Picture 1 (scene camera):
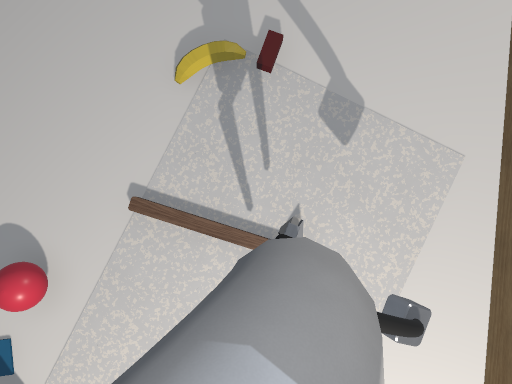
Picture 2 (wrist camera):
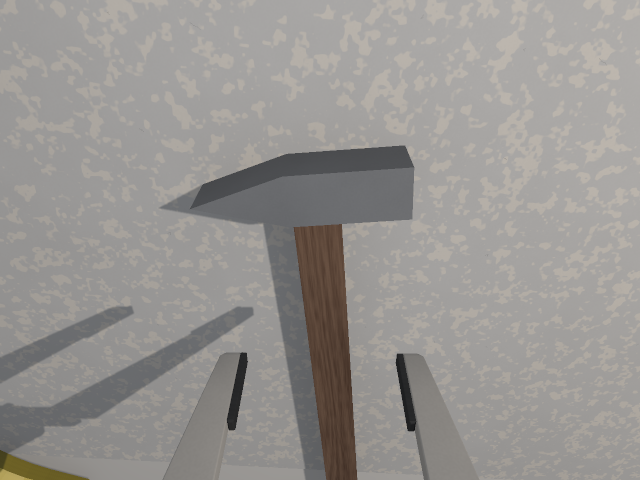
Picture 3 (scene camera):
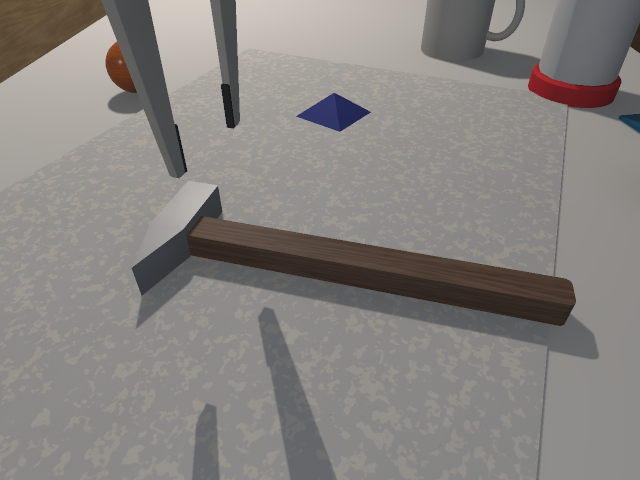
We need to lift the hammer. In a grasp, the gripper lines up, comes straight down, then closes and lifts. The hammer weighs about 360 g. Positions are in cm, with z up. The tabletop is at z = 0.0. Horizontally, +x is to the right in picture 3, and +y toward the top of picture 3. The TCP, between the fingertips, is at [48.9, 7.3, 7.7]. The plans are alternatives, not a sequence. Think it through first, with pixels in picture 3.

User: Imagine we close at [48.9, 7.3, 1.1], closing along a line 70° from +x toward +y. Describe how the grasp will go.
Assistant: Open fingertips: [204, 262] and [242, 215]
Their height above the table: 1.1 cm
Way in: clear.
The fingers overlap it by 0.7 cm from their tips.
Width at the pads: 2.0 cm
Once gripped, the pads press on it about 5° from head-on.
Weight: about 360 g
Center of mass: [206, 231], 1.4 cm horizontally from the middle of where it's gripped
The pads can hold that.
Answer: It's held firmly, and lifts cleanly.

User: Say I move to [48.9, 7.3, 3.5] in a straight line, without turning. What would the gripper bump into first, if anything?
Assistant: Path of the gripper's tip: [208, 148] to [219, 207]
Height above the table: 7.7 cm to 3.5 cm
Nothing is in the way.
Answer: Nothing
